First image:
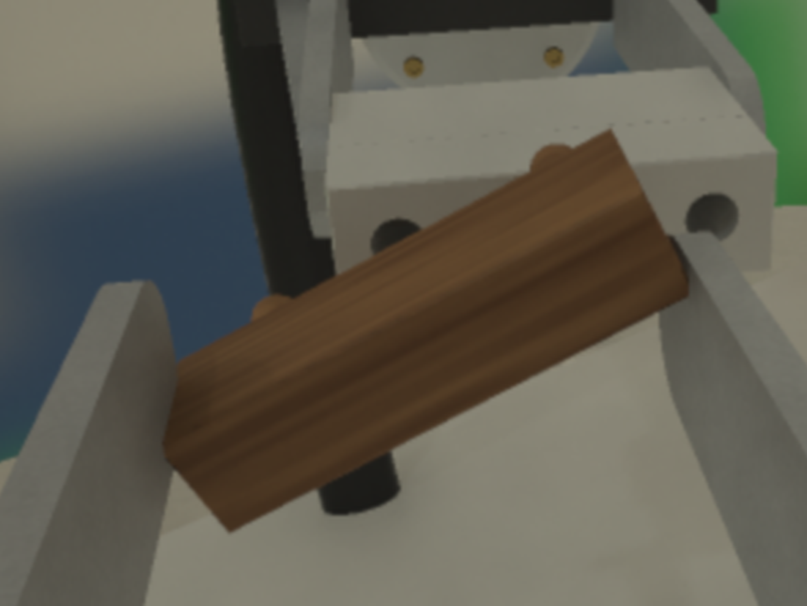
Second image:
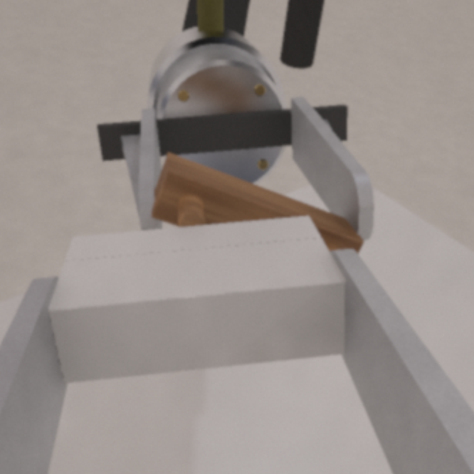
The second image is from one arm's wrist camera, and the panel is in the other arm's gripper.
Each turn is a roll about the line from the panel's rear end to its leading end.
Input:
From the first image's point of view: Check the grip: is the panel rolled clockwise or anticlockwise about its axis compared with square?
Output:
Anticlockwise
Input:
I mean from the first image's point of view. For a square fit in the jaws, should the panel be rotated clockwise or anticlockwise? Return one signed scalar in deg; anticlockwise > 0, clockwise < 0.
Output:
-25
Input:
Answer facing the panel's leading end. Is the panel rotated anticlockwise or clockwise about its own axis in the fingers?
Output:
Clockwise
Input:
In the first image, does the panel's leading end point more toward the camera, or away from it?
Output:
Away
